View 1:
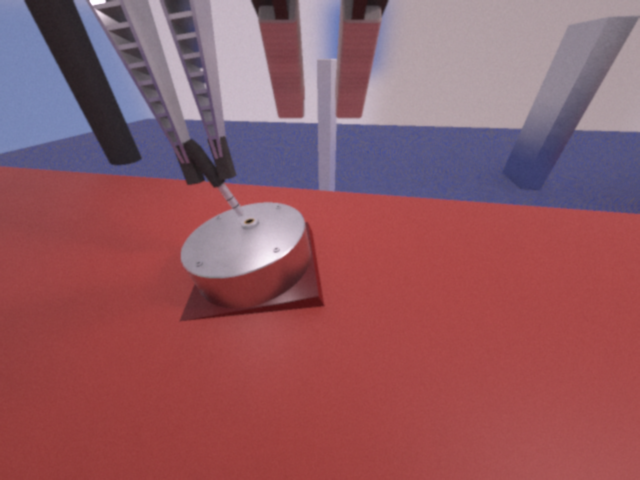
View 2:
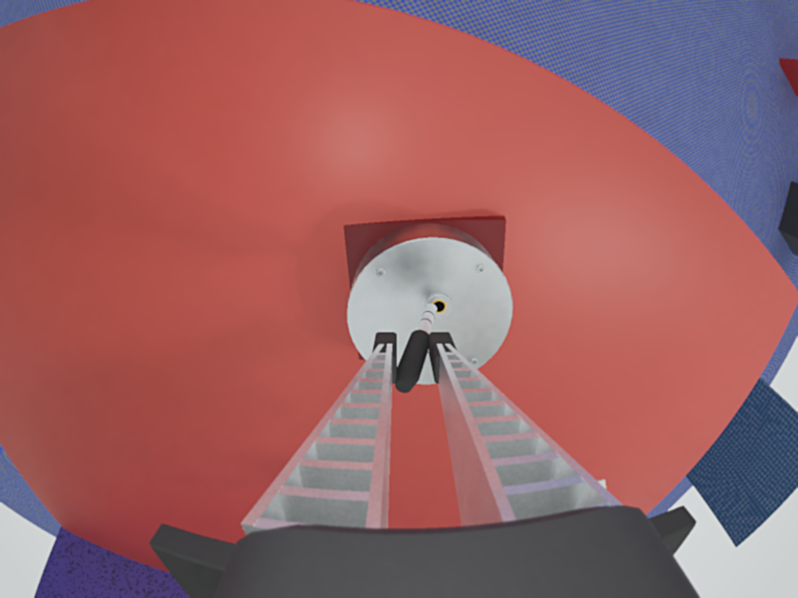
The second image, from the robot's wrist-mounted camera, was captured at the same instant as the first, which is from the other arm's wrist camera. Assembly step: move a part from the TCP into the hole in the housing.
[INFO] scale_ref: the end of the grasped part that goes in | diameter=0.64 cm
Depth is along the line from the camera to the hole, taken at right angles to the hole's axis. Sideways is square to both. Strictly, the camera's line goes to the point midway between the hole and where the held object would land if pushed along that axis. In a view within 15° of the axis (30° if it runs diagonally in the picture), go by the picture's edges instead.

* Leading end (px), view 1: (242, 214)
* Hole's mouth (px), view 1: (249, 221)
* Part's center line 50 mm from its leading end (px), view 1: (201, 159)
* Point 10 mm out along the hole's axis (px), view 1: (245, 210)
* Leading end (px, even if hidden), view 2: (431, 307)
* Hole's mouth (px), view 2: (438, 306)
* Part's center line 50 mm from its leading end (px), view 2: (411, 364)
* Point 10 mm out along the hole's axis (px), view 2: (440, 315)
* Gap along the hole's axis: 5.9 mm
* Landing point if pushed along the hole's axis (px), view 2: (430, 302)
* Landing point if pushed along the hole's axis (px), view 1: (244, 220)
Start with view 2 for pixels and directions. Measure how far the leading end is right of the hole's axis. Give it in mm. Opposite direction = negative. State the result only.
-4.1
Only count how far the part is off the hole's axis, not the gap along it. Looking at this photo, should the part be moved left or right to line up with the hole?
It should be moved right.
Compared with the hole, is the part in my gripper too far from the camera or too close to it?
It's too close to the camera.
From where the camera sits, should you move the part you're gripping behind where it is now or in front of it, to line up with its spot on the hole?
Behind
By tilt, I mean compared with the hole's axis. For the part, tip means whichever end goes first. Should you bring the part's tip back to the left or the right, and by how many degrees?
The left, 14°
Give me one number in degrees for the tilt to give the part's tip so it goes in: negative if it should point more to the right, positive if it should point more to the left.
+14°
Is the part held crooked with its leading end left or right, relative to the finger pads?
Right
